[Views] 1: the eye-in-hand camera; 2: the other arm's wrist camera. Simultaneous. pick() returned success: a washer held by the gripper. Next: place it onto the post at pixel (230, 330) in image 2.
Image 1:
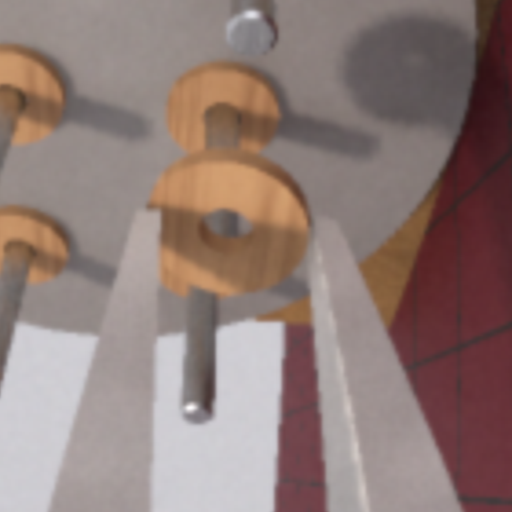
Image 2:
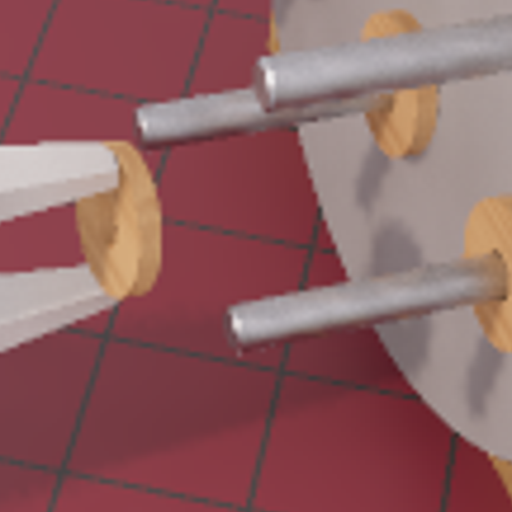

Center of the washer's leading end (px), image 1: (229, 215)
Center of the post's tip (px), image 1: (252, 36)
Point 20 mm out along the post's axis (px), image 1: (254, 101)
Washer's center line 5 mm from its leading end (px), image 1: (225, 231)
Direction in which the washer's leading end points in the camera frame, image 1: [0.18, -0.48, 0.86]
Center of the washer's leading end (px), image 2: (129, 218)
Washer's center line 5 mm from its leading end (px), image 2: (106, 221)
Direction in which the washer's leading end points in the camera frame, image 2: [0.90, -0.22, 0.37]
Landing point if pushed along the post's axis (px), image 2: (175, 209)
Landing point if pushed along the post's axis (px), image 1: (229, 183)

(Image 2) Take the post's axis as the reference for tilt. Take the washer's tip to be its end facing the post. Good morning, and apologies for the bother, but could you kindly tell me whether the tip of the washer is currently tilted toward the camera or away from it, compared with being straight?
Away

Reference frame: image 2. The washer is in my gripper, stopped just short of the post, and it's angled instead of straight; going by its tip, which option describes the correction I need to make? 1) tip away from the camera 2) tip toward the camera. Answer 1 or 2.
2

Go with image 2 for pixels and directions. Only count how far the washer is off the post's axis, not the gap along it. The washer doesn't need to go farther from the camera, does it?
No, it doesn't.

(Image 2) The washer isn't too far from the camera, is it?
Yes, it is.

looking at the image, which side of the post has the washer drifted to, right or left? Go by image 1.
left
